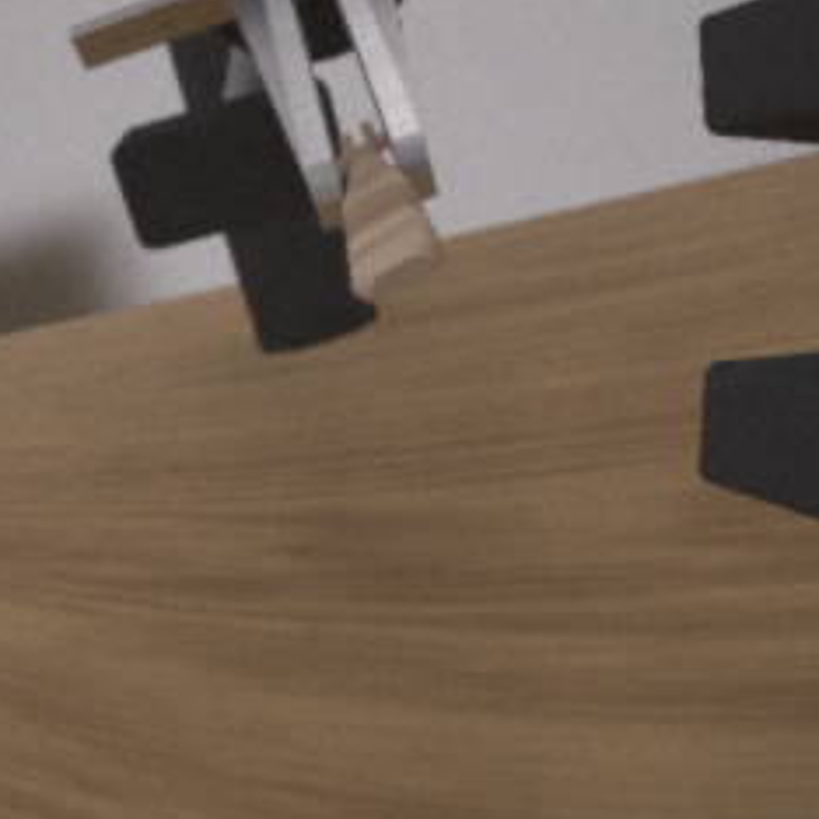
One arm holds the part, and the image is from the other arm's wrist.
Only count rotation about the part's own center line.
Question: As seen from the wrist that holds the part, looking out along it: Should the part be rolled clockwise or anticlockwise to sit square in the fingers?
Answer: Anticlockwise

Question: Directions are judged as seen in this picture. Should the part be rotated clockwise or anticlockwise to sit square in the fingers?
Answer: Clockwise
